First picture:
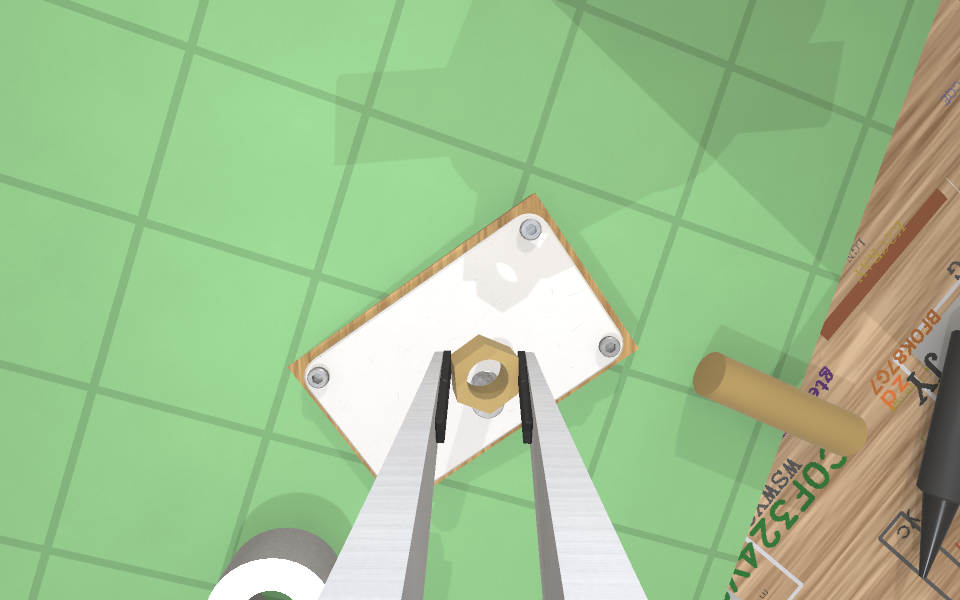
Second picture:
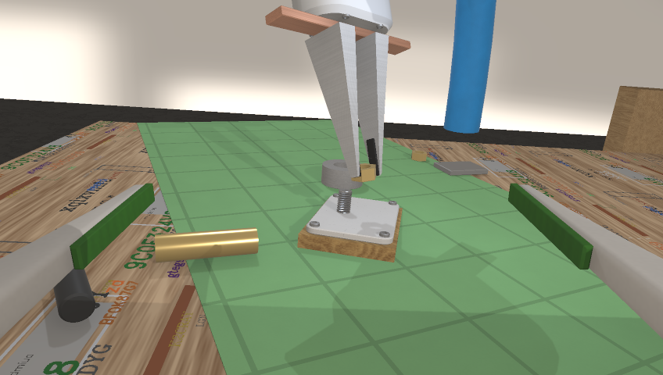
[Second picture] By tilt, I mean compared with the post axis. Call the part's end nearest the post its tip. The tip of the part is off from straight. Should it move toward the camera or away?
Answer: toward
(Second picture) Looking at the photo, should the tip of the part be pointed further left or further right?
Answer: It should be pointed further left.
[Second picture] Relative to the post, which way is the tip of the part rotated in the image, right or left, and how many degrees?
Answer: Right, 9.8 degrees
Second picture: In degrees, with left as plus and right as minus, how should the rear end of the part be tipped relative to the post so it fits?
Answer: -9.8°
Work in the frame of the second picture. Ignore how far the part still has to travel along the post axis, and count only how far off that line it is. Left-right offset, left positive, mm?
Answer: -12.0 mm
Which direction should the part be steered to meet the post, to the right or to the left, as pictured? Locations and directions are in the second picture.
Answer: It should be steered to the left.
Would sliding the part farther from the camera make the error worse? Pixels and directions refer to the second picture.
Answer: No
